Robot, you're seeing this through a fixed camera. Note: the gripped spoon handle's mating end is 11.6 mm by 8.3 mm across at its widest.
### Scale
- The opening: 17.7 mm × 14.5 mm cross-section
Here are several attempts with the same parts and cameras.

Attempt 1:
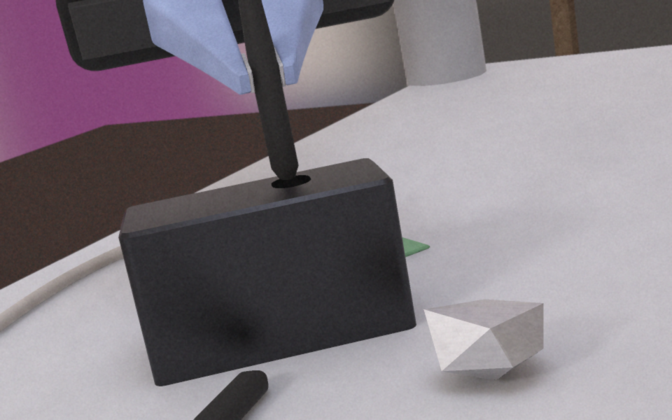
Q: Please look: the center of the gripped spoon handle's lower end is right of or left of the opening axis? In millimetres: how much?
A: 1 mm left
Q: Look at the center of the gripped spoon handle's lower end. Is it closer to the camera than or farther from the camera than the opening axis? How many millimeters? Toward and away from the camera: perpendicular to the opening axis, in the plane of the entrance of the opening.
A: 1 mm farther
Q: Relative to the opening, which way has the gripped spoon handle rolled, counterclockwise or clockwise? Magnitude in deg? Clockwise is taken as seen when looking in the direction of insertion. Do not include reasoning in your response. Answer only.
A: 28° counterclockwise

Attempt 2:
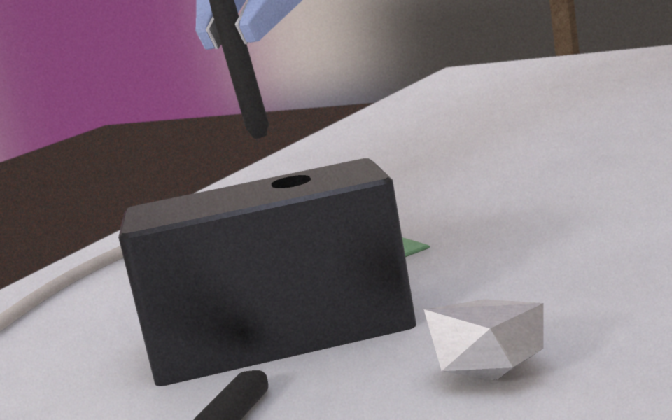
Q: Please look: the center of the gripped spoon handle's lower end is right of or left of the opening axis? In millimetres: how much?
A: 8 mm left
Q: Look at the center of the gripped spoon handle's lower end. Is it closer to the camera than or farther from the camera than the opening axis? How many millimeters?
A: 1 mm closer
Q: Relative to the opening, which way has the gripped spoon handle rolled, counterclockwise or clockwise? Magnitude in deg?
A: 0°

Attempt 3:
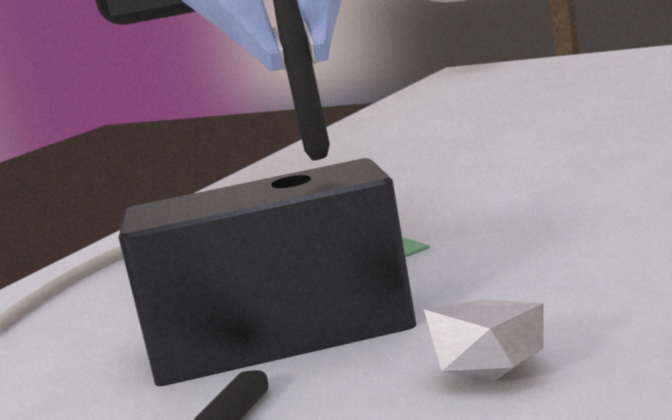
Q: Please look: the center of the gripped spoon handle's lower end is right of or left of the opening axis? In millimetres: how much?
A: 12 mm right
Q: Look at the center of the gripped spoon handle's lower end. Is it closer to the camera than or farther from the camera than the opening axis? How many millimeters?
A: 2 mm farther
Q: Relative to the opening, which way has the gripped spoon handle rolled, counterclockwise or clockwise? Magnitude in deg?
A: 29° clockwise

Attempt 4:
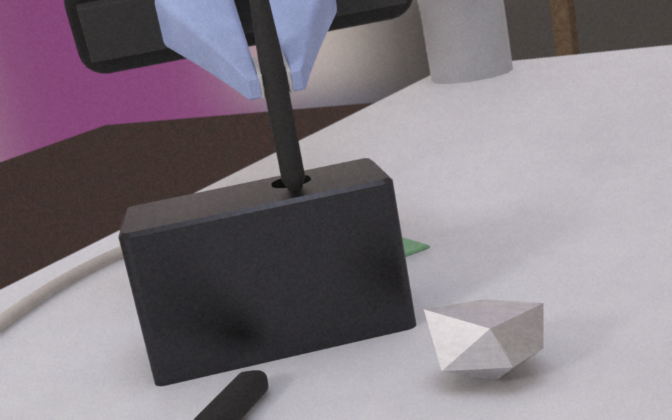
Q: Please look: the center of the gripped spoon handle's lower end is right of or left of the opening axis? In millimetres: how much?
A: 1 mm right
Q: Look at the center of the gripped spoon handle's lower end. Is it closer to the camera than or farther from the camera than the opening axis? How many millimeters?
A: 12 mm closer
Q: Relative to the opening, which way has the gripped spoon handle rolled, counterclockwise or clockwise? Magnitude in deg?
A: 3° clockwise

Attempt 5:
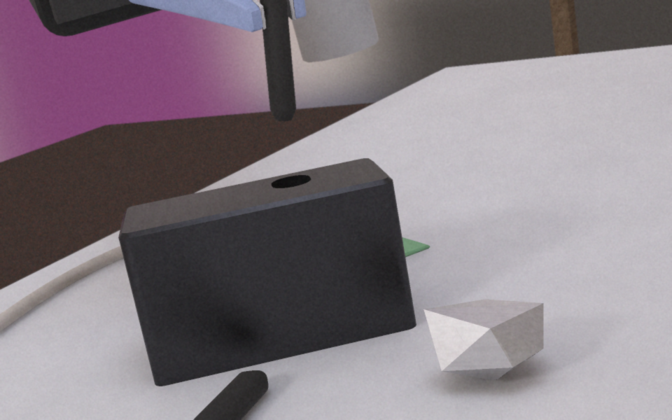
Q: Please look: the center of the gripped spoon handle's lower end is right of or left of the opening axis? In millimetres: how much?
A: 2 mm right
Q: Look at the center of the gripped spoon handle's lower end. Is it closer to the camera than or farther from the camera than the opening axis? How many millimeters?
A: 0 mm
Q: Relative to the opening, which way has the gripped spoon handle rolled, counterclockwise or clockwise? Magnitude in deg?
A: 13° counterclockwise

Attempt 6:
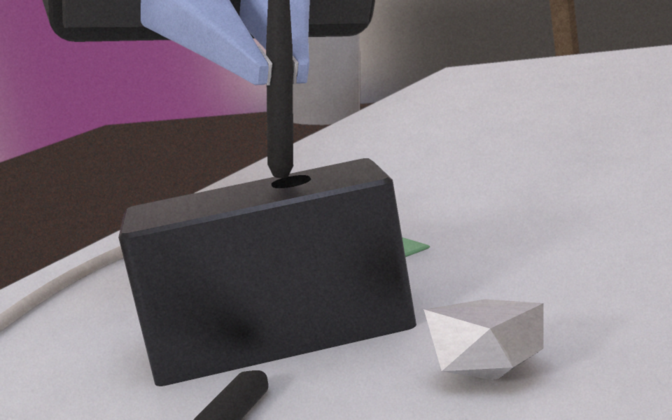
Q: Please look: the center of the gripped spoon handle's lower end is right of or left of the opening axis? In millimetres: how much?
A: 3 mm left
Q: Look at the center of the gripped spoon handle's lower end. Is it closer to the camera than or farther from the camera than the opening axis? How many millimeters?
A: 2 mm farther
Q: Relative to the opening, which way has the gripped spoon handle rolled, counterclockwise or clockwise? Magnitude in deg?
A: 13° counterclockwise

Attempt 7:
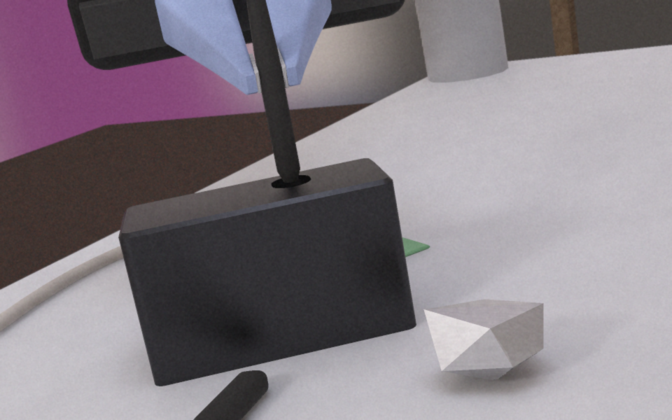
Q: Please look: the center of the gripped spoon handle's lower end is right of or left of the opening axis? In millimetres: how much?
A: 0 mm
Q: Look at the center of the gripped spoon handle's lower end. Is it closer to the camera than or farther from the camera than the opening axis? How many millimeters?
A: 0 mm
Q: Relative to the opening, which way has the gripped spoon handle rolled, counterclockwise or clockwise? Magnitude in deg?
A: 0°

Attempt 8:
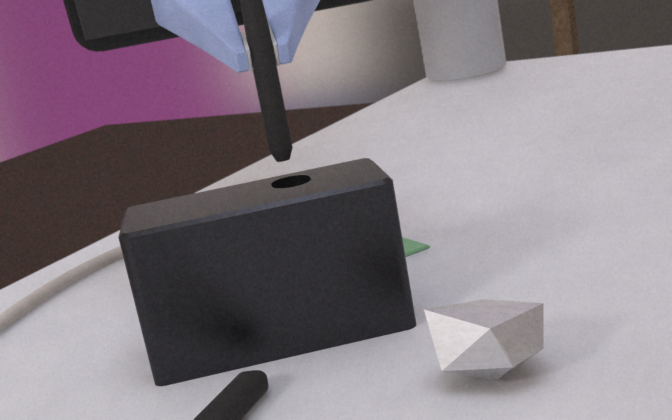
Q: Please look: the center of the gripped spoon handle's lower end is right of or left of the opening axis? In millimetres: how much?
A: 1 mm left
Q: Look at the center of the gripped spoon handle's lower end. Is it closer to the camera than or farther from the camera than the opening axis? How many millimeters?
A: 0 mm
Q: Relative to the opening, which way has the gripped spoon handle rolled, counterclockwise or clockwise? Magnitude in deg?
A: 0°
